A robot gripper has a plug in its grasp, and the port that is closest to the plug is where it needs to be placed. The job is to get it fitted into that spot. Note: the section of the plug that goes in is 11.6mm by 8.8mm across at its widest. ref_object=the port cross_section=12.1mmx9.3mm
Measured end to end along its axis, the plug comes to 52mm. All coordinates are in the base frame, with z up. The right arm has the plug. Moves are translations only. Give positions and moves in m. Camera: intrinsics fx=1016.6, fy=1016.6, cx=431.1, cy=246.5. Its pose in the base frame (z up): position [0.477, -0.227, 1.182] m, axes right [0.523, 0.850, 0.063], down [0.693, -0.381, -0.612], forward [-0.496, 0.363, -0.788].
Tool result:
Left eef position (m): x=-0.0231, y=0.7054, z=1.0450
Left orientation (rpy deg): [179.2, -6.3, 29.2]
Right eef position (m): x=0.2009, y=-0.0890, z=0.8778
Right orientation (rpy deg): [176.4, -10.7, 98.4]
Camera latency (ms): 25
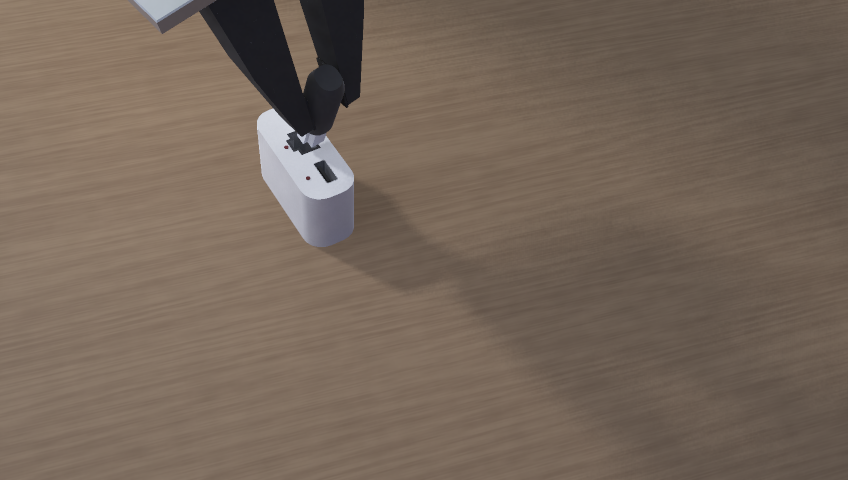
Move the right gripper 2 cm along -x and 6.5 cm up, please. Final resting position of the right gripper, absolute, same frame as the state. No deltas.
x=0.1809, y=-0.0890, z=0.9428
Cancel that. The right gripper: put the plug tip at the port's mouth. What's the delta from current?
x=-0.0021, y=-0.0024, z=-0.0050
